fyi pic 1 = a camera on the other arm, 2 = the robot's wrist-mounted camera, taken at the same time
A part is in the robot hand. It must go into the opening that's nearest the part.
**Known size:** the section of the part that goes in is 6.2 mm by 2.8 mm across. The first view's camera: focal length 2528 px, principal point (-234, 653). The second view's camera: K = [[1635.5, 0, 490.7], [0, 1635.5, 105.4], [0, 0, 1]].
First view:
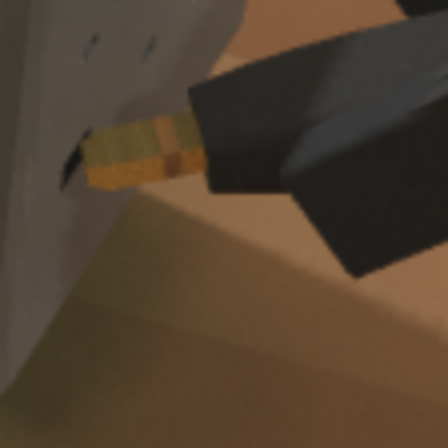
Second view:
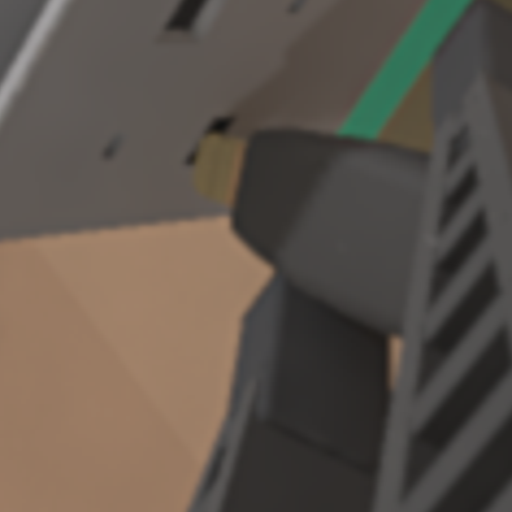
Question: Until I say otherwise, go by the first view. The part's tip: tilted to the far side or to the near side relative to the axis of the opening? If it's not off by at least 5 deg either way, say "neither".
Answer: near side

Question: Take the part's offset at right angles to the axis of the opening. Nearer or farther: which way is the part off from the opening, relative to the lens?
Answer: Nearer

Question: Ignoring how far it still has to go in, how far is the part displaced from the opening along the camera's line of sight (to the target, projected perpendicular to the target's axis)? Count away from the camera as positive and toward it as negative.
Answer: -1.8 mm

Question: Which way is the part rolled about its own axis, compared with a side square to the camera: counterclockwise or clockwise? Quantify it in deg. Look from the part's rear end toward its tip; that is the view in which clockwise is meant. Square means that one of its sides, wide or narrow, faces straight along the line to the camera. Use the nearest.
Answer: Can't tell exactly from this view: somewhere between 31 deg counterclockwise and 60 deg counterclockwise. I'd look again from closer, or from another side.

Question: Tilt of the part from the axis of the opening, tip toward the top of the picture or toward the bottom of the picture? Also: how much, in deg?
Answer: 29 deg down

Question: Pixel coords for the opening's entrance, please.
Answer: (75, 158)

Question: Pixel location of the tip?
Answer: (84, 163)

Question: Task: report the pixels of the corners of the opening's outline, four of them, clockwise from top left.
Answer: (91, 124), (87, 152), (59, 193), (63, 165)

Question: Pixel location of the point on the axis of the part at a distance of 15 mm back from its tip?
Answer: (241, 132)

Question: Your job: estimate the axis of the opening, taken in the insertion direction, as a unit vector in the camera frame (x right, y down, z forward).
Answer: [-0.89, -0.36, 0.28]

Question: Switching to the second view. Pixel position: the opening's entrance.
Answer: (209, 140)

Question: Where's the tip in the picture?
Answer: (203, 160)

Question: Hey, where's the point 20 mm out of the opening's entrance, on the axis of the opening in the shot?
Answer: (320, 275)

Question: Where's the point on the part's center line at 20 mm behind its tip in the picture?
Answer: (318, 206)

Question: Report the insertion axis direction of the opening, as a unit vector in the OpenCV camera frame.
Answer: [-0.62, -0.67, 0.41]

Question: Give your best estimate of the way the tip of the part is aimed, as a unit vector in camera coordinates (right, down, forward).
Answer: [-0.67, -0.19, 0.71]

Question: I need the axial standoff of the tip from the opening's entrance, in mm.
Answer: 1.4

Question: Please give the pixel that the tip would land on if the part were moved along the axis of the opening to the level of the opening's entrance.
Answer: (196, 151)

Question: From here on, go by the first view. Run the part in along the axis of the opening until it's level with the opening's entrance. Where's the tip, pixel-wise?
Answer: (70, 159)

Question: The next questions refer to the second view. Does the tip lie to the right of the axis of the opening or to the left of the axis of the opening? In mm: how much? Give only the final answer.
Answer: 1.8 mm left

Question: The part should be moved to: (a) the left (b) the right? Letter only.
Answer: b
